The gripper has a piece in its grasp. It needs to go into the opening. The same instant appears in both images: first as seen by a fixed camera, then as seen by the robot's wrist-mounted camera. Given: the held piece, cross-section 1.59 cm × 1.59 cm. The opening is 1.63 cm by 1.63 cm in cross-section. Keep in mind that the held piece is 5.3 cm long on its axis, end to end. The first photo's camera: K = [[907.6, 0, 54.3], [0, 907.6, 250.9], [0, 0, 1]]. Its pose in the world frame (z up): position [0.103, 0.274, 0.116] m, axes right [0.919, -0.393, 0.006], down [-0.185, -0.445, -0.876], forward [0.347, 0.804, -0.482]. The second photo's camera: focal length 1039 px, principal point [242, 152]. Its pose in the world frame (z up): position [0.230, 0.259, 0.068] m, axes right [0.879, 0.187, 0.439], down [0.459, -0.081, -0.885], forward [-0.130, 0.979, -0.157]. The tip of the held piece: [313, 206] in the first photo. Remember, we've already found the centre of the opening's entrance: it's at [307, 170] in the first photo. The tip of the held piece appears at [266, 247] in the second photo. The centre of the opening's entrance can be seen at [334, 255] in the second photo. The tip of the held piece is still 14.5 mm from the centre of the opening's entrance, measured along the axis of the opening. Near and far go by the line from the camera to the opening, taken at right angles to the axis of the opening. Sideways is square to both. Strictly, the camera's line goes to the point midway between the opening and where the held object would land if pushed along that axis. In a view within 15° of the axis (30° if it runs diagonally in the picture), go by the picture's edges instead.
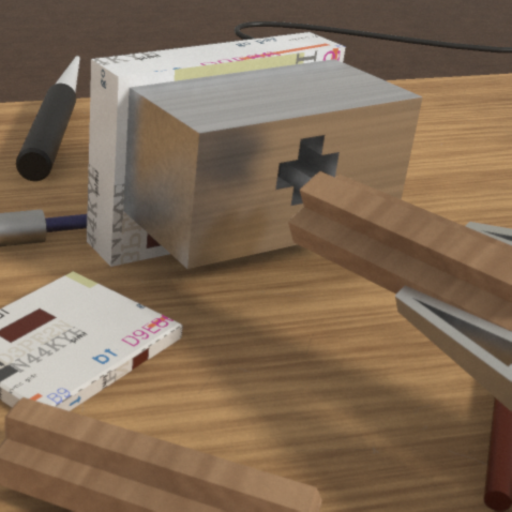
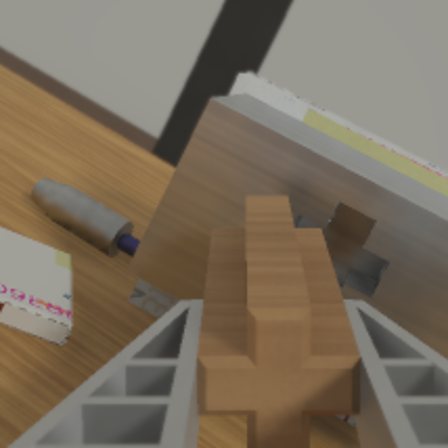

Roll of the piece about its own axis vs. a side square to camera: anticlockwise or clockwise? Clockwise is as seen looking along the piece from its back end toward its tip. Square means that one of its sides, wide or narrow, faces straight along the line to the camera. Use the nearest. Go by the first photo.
Clockwise
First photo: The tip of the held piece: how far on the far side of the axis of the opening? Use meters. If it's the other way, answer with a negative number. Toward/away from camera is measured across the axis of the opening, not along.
-0.0074
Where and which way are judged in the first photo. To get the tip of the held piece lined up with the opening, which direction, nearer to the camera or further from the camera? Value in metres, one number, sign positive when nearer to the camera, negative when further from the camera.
-0.0074
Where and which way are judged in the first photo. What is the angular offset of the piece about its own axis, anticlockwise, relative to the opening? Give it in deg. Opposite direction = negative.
26
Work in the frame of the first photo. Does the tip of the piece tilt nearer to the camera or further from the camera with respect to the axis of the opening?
Nearer
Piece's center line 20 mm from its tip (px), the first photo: [394, 243]
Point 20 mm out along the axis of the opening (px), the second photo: [320, 281]
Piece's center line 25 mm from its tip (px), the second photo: [271, 299]
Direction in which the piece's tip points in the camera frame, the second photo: [0.00, -0.17, 0.99]
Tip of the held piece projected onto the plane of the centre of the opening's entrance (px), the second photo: [281, 231]
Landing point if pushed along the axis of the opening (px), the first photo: [272, 180]
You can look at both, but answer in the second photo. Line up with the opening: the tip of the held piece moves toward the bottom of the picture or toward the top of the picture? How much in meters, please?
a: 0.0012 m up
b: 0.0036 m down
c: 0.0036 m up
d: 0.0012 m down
b
